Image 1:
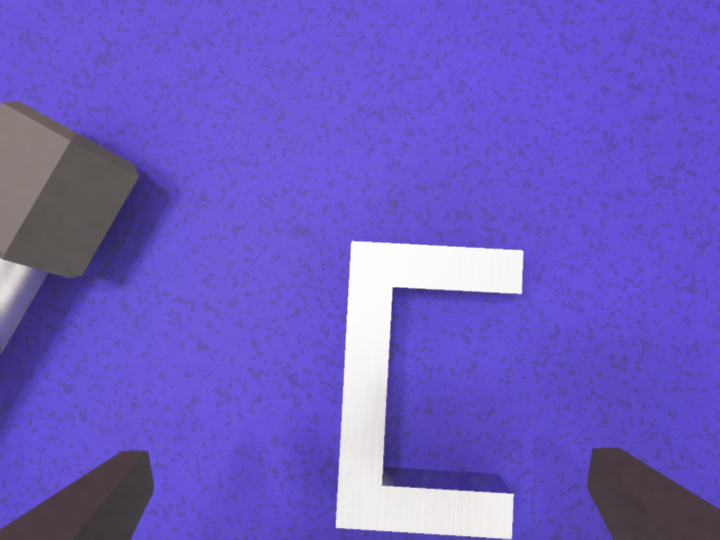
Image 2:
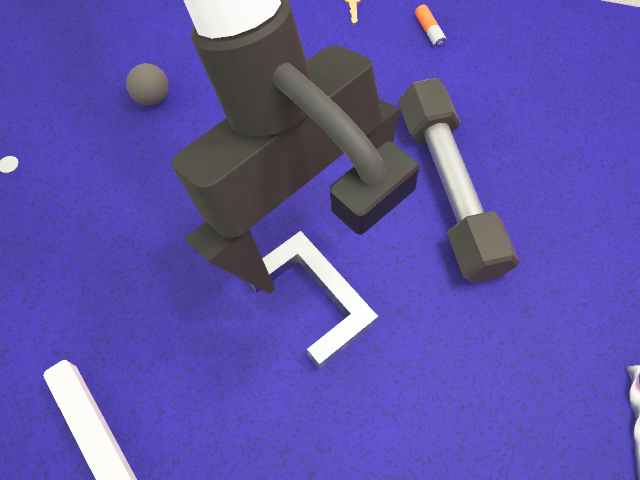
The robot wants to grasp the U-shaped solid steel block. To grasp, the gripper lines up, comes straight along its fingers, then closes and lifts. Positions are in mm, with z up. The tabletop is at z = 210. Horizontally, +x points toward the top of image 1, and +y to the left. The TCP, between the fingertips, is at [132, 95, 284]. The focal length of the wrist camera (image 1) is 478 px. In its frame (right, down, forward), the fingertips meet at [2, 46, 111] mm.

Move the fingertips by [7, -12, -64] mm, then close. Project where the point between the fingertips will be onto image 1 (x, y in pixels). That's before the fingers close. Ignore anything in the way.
[401, 383]

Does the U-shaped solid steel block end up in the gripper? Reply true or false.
true
